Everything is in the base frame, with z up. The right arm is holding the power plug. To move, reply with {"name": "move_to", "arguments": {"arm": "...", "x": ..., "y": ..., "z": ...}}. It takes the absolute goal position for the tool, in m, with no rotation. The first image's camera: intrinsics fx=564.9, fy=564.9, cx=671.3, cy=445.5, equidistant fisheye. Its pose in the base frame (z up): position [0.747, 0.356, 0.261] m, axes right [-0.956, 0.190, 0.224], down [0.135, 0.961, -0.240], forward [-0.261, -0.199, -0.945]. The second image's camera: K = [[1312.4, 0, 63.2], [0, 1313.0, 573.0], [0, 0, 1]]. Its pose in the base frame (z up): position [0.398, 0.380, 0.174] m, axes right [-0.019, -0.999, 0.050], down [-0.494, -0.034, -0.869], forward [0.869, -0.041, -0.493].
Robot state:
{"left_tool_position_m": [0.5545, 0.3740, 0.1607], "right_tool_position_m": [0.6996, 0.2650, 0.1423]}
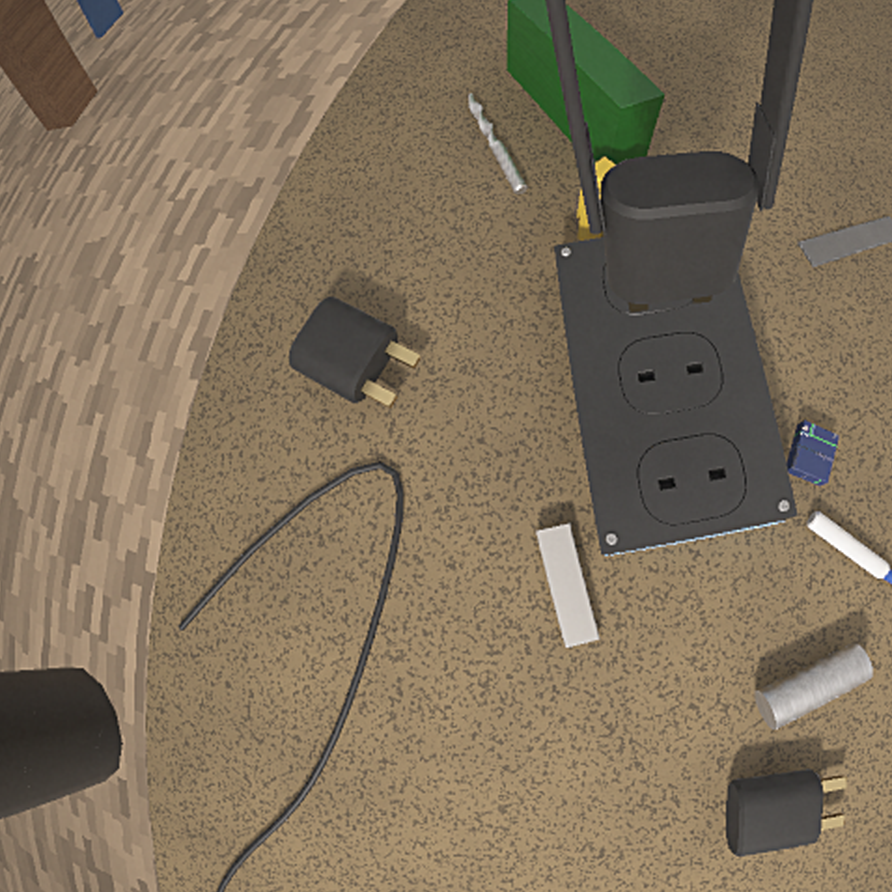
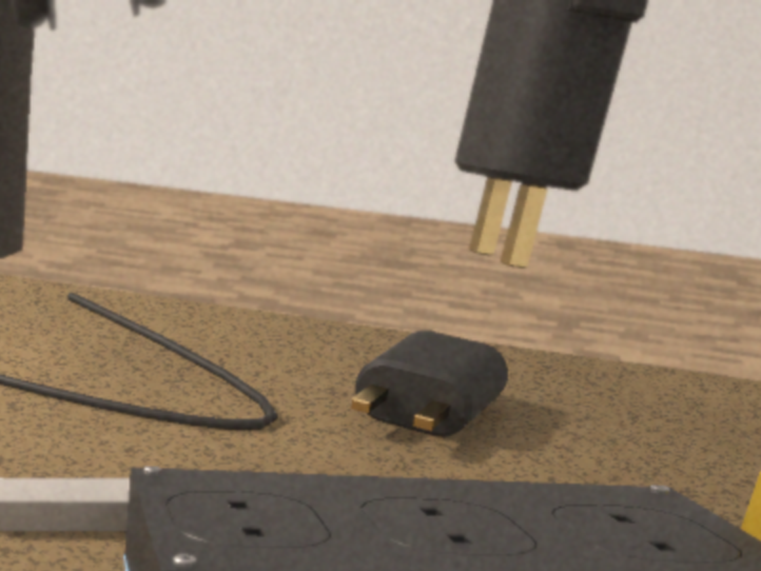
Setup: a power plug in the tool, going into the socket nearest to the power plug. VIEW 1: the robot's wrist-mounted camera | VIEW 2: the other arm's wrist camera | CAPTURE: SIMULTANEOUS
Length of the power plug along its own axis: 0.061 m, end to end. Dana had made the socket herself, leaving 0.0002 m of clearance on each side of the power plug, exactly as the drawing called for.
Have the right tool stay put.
{"name": "move_to", "arguments": {"arm": "right", "x": 0.6996, "y": 0.2650, "z": 0.1423}}
